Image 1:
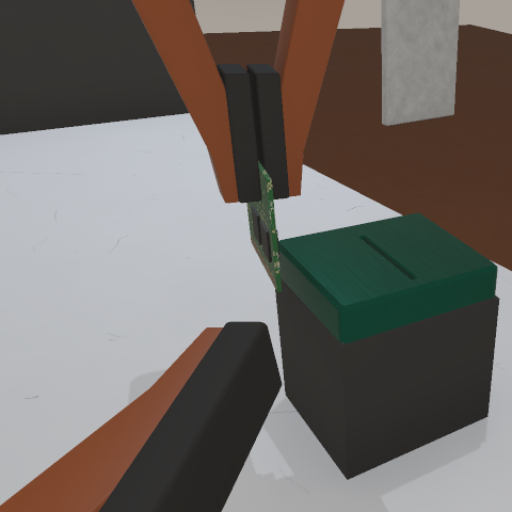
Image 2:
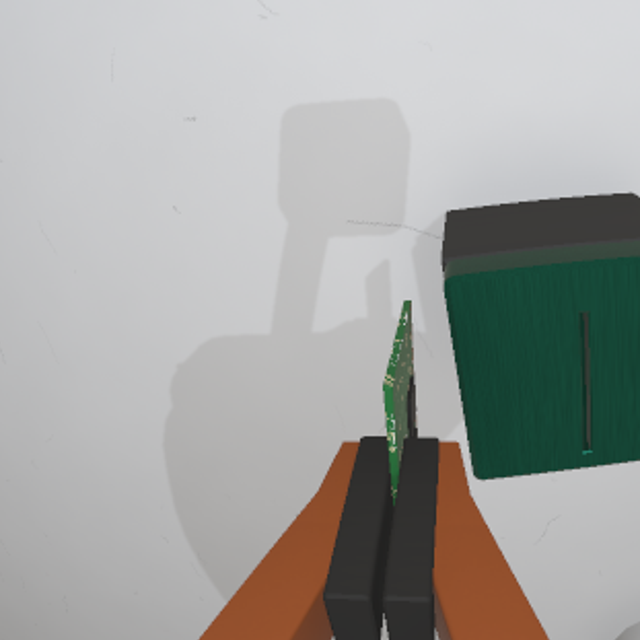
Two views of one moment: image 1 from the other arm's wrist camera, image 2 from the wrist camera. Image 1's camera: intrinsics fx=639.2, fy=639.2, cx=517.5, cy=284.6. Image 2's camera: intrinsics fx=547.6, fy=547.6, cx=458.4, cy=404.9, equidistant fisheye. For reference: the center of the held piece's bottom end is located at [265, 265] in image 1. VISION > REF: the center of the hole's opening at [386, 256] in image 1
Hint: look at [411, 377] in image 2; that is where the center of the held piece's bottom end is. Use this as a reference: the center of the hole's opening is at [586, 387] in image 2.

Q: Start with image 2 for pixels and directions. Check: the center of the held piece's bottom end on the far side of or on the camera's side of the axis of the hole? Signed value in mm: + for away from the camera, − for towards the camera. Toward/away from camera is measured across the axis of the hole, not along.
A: -11
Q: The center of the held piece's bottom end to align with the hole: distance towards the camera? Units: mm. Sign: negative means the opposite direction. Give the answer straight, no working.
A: -11
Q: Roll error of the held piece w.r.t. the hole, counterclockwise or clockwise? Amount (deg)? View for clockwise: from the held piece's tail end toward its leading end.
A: clockwise, 8°
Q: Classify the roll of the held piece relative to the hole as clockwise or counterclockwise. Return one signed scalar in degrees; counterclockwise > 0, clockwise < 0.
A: -8
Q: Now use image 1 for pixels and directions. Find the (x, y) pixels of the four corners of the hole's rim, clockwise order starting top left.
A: [359, 236], [364, 235], [416, 277], [411, 278]
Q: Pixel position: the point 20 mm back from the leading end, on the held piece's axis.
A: [260, 214]
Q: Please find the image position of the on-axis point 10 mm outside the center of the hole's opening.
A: [386, 233]
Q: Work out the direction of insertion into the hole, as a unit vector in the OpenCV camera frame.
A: [-0.10, 0.87, 0.48]
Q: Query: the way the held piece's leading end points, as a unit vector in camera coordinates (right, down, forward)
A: [-0.10, 0.87, 0.48]
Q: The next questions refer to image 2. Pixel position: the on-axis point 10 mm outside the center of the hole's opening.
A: [594, 408]
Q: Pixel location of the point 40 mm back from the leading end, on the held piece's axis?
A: [395, 481]
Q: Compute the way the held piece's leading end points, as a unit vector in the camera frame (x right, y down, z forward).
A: [0.00, -0.52, 0.85]
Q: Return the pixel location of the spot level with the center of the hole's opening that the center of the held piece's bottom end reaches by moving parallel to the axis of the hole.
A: [411, 373]
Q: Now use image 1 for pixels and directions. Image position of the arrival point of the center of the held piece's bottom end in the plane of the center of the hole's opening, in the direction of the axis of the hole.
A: [266, 270]
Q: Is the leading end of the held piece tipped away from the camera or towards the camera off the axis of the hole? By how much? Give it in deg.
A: 0°
